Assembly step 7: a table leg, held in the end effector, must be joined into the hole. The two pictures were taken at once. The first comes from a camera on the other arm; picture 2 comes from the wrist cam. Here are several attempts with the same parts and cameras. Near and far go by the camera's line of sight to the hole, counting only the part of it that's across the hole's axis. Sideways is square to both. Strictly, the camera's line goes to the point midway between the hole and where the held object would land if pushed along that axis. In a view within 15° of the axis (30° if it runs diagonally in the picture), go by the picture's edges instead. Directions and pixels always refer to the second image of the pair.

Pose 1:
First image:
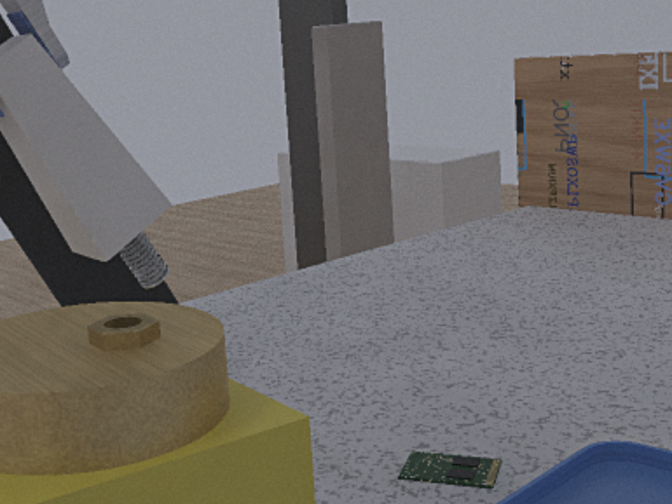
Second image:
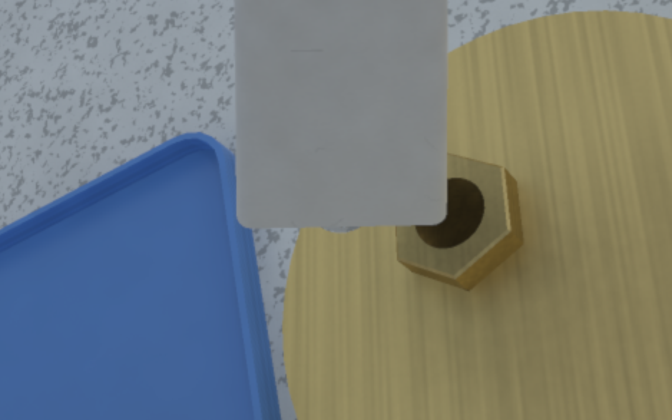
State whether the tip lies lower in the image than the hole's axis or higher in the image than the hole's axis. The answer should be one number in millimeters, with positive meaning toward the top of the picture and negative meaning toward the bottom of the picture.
-9
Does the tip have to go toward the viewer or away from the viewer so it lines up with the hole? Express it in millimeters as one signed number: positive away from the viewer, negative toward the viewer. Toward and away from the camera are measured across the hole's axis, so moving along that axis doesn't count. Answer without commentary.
-8
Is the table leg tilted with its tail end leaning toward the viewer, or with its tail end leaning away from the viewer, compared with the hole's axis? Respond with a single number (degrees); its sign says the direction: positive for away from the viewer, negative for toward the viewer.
-21
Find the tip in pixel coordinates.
[340, 203]
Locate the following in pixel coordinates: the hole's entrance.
[449, 212]
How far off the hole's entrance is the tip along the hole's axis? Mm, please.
11 mm

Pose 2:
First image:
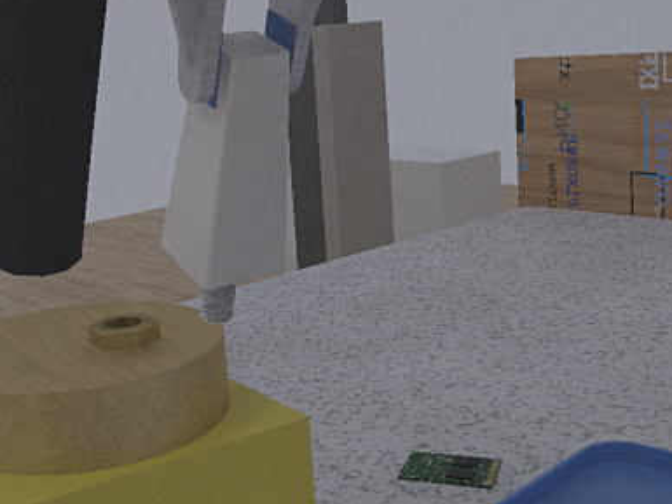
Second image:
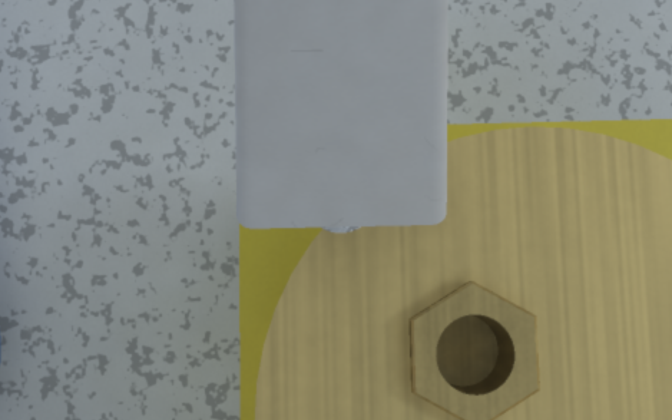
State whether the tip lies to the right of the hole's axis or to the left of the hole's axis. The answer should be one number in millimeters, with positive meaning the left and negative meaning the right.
+20
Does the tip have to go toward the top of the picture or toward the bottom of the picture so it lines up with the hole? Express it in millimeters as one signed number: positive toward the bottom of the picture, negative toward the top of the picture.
+22
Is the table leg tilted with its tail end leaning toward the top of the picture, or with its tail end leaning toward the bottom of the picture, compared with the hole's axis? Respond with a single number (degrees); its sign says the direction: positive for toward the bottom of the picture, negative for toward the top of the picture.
-21
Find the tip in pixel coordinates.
[340, 203]
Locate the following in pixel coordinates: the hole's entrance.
[475, 354]
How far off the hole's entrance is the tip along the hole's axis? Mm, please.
3 mm

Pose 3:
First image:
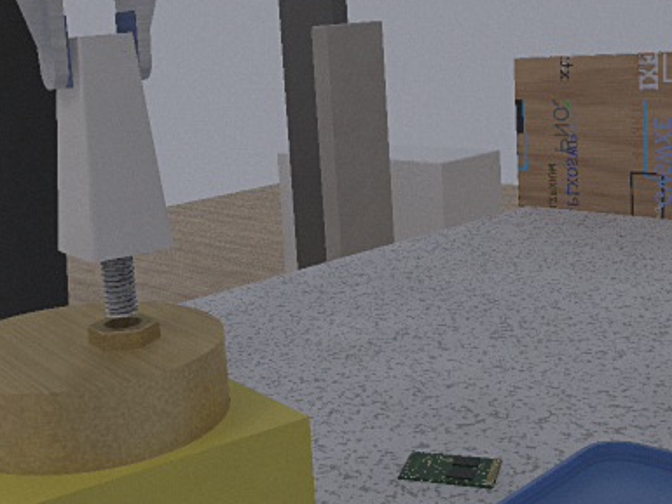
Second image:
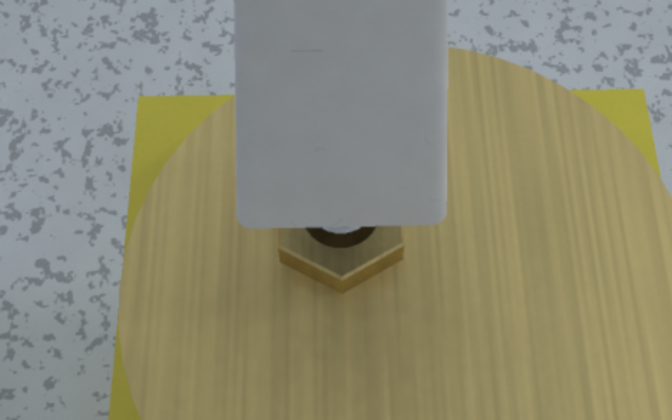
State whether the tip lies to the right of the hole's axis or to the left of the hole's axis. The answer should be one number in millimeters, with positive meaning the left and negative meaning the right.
0
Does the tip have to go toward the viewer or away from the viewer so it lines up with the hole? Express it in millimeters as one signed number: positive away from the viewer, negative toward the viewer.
0
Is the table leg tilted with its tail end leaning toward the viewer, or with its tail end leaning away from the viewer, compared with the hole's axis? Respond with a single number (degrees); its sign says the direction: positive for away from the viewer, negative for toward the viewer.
0
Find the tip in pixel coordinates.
[340, 203]
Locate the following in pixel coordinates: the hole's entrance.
[340, 212]
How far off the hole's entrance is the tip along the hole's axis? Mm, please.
3 mm

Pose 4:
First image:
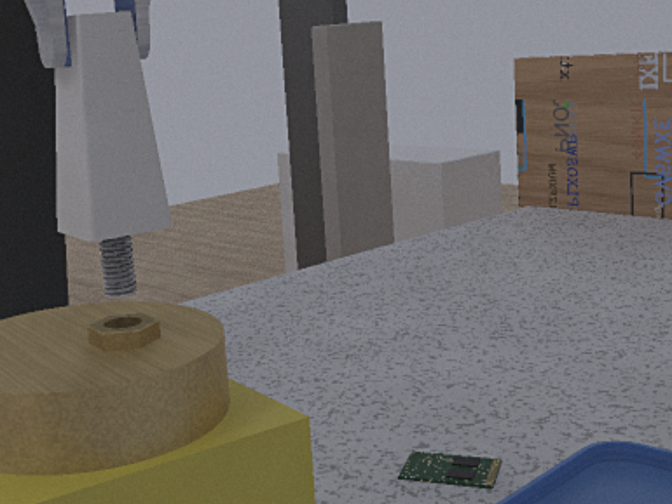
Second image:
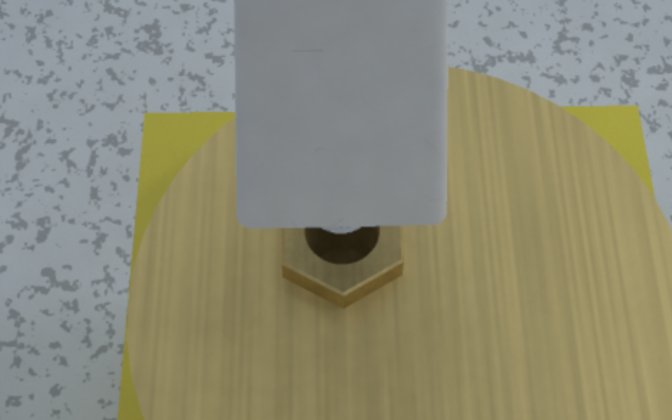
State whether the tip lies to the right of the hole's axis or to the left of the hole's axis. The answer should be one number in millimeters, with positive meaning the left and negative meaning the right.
0
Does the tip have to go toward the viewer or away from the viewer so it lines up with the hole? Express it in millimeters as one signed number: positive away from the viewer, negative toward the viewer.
0
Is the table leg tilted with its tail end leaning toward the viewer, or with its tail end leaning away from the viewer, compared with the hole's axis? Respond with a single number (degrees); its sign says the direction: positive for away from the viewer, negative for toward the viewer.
0
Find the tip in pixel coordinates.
[340, 203]
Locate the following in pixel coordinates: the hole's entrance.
[342, 229]
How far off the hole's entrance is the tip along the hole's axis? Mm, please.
9 mm

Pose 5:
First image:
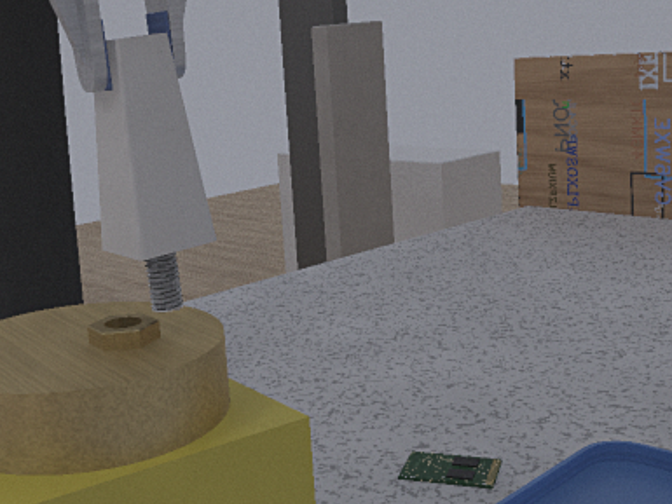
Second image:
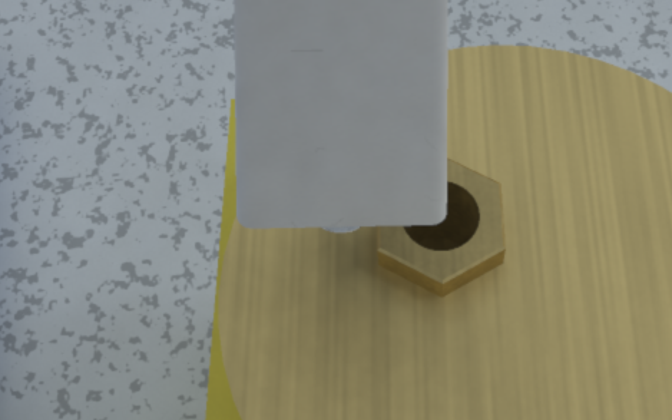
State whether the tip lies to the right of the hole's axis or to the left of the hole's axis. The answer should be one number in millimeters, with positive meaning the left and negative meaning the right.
+14
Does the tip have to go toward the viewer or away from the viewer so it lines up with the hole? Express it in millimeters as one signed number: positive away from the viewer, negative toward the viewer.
-1
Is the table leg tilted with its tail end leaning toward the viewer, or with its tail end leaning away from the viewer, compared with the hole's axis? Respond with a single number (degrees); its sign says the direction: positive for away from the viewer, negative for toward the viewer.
-1
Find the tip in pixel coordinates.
[340, 203]
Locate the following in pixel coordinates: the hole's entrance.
[440, 215]
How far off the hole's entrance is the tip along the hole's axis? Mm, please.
2 mm

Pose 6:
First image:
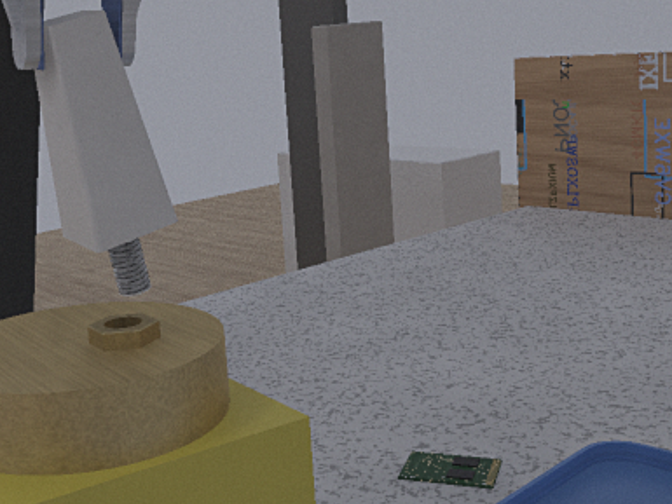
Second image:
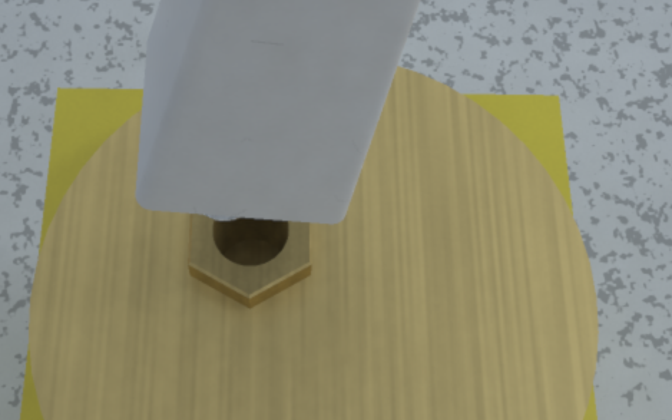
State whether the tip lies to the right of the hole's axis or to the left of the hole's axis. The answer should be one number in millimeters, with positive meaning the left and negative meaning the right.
+4
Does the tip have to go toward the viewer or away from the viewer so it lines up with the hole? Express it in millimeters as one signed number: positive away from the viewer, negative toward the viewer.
-3
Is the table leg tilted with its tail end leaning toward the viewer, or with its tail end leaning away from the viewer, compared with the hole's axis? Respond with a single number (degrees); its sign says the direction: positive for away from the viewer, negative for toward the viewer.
+2
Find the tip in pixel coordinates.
[222, 191]
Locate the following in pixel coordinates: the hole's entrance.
[250, 229]
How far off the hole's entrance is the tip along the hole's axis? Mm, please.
9 mm
